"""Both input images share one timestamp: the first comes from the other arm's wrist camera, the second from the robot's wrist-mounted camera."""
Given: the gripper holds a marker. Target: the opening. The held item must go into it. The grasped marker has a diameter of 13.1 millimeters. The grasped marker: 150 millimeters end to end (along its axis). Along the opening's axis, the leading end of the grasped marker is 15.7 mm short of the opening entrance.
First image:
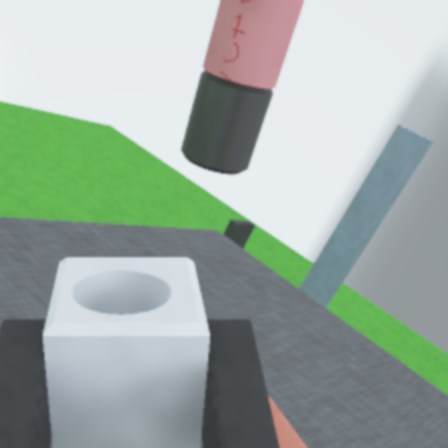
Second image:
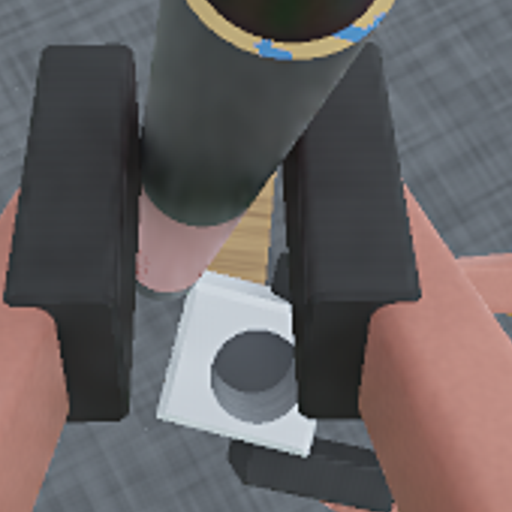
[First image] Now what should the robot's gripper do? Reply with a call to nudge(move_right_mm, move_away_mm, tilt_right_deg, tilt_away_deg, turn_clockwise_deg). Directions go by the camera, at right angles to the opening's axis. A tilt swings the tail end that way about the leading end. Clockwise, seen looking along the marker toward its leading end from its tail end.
nudge(-15.3, -22.5, -13, 2, 0)
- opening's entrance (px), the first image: (121, 291)
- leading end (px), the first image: (212, 163)
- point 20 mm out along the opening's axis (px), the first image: (120, 172)
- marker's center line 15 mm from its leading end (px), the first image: (239, 76)
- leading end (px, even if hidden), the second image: (162, 262)
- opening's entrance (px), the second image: (257, 376)
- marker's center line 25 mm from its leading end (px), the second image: (171, 240)
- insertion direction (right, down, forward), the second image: [0.00, 0.00, 1.00]
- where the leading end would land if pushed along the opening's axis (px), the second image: (166, 256)
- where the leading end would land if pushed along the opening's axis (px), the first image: (206, 244)
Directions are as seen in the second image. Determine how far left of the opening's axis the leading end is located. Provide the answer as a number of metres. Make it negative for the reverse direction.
0.016
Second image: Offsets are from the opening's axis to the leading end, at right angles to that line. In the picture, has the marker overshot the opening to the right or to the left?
It has overshot to the left.
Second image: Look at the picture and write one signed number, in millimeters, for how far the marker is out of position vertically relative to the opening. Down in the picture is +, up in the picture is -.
-22 mm
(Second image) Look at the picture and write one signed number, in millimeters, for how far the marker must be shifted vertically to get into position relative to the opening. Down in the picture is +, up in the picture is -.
+22 mm
